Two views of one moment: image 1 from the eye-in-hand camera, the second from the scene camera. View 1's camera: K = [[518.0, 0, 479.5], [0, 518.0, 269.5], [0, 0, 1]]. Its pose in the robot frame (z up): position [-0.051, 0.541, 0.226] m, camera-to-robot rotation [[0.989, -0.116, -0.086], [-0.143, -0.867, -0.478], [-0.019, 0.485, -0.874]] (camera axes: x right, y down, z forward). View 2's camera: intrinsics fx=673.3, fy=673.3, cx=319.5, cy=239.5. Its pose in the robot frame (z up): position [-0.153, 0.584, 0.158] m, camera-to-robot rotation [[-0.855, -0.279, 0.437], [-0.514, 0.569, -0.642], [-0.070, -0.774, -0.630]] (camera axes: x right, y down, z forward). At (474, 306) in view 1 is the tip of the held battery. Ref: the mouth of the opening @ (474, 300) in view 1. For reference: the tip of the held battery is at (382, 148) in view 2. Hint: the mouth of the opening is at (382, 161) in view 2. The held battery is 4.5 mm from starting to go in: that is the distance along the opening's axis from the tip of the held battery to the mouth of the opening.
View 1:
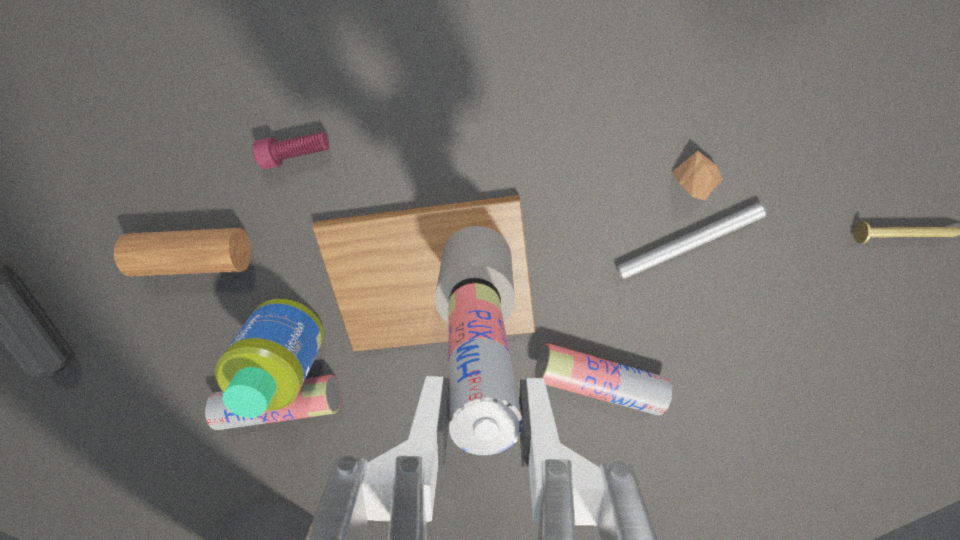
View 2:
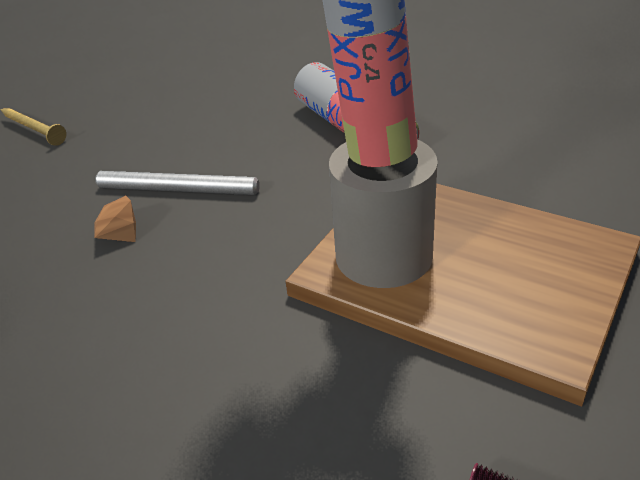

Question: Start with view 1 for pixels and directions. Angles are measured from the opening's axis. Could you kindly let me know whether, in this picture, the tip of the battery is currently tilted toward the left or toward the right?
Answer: The tip is tilted toward the left.
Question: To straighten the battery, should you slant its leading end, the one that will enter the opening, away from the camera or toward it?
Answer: toward
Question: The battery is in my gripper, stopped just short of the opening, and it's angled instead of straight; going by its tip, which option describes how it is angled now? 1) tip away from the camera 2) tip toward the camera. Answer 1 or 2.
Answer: 1
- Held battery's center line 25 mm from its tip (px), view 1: (477, 340)
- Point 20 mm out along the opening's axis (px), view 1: (473, 328)
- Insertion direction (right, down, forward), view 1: [0.02, -0.49, 0.87]
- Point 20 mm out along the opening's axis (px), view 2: (381, 101)
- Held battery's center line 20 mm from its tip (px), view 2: (374, 88)
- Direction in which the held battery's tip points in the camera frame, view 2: [0.17, 0.76, 0.62]
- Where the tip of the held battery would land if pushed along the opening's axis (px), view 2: (382, 161)
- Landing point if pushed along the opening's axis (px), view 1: (474, 300)
